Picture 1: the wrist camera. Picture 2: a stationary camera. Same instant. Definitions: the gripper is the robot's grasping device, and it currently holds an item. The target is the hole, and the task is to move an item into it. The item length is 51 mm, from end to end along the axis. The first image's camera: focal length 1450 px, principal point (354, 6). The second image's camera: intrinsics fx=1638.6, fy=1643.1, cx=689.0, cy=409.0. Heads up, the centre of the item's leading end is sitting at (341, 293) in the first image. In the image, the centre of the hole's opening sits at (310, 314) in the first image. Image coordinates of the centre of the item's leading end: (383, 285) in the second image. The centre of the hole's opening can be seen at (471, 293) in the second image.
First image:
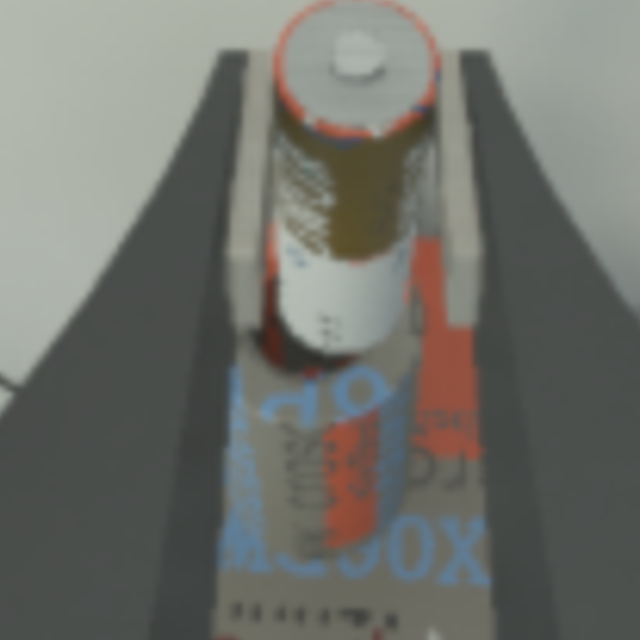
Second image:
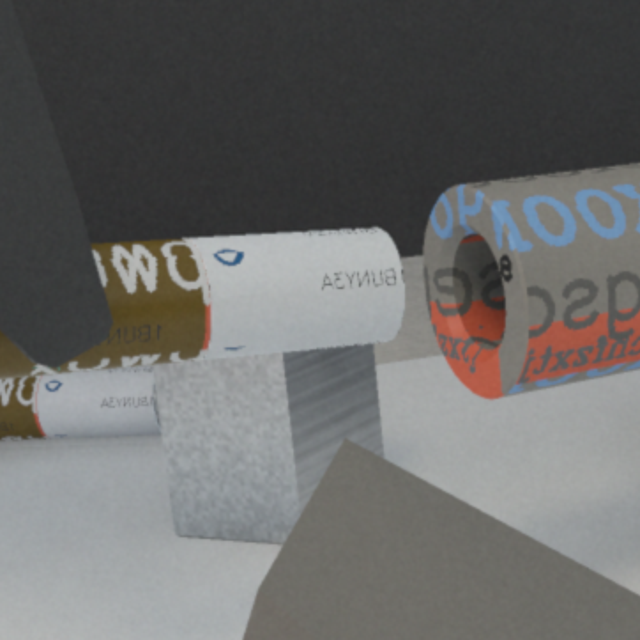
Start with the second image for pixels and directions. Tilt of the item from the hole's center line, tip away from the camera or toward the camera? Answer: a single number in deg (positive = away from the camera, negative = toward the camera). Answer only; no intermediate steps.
-1
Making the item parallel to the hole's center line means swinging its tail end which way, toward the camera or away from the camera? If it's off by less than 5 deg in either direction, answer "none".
none
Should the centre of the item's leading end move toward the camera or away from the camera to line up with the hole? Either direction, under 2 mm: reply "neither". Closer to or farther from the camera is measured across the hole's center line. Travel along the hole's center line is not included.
Toward
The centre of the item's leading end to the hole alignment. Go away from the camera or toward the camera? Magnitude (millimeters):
3 mm toward
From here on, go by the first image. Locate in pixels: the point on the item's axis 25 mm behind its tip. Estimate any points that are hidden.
(348, 194)
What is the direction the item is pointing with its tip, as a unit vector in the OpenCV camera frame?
[-0.03, 0.56, 0.83]
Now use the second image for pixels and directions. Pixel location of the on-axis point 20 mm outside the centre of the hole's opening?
(324, 317)
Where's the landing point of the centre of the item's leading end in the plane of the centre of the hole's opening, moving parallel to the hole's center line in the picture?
(455, 274)
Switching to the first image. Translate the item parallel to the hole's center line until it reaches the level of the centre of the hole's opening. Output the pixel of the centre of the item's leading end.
(342, 332)
